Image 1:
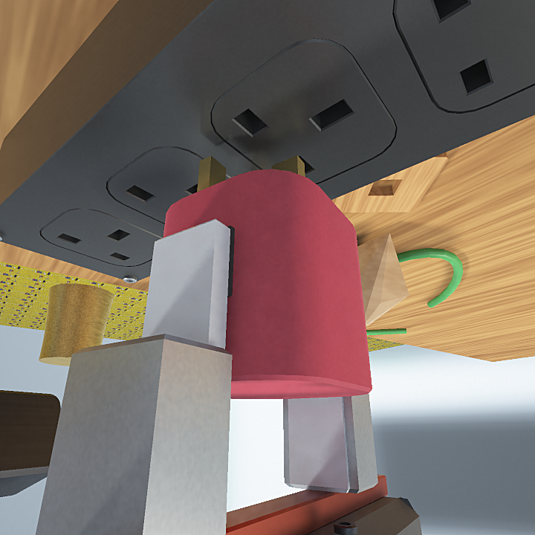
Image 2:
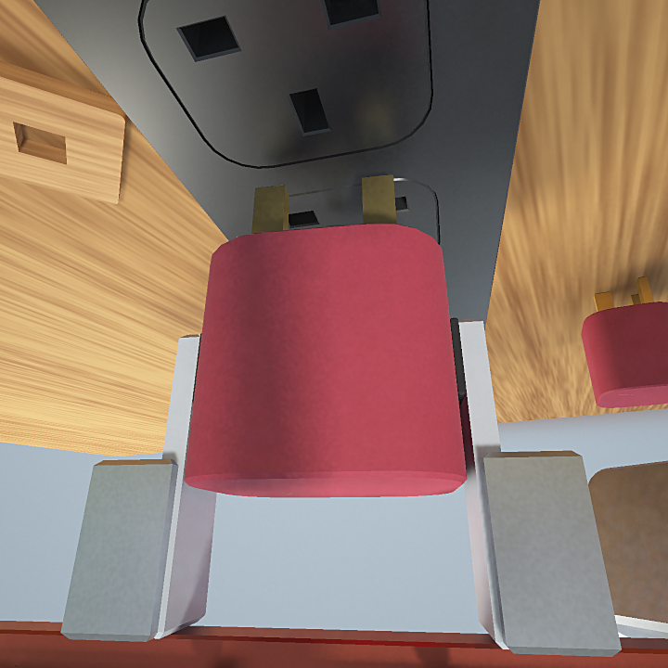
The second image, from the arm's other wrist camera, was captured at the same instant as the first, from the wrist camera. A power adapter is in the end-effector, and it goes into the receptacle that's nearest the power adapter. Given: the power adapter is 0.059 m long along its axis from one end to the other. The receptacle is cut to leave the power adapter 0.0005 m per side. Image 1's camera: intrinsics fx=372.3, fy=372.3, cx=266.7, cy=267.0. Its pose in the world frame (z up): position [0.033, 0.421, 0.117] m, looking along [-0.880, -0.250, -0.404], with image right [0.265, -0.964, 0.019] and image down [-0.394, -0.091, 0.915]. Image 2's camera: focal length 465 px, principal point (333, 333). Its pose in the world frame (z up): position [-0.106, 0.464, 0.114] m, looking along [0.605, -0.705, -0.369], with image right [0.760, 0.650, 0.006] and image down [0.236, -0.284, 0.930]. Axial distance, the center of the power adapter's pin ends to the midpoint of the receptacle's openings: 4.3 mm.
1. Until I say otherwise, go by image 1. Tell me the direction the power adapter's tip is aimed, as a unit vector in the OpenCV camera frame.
[0.00, -0.92, 0.39]

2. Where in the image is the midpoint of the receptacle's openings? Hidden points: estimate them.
(306, 130)

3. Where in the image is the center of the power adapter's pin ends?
(264, 172)

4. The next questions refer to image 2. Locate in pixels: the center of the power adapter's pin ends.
(331, 214)

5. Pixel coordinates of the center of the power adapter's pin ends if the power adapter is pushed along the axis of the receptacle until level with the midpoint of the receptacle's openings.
(331, 198)

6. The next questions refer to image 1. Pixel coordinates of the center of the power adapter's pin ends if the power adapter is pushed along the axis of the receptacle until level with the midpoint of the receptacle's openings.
(264, 160)

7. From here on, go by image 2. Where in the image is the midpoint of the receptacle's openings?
(353, 234)

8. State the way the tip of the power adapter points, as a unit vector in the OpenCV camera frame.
[0.00, -0.92, 0.39]

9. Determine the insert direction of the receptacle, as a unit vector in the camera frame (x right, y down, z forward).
[-0.01, -0.93, 0.37]

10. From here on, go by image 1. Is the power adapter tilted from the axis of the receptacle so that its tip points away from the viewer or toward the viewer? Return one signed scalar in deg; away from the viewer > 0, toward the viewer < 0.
-1

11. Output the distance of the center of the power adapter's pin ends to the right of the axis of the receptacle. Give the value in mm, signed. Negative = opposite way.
-12

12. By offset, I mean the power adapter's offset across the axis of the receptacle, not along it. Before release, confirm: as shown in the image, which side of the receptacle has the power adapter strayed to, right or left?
Left

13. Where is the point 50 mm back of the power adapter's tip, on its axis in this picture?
(264, 351)

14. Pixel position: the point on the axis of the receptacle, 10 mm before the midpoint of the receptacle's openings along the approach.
(308, 161)

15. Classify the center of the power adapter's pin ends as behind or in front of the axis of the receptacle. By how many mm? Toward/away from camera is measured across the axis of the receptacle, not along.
behind, 10 mm

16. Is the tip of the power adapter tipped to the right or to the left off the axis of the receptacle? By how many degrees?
right, 1 deg

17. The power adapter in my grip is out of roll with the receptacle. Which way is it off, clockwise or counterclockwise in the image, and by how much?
Clockwise, by 6°.

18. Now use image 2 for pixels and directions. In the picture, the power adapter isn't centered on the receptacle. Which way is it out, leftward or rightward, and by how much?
Leftward, 5 mm

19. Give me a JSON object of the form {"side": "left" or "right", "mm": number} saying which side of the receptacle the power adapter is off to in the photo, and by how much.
{"side": "left", "mm": 5}

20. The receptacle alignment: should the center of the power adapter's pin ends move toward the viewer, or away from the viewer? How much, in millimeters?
away, 15 mm

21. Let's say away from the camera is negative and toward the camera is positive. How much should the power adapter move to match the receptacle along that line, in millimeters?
-15 mm
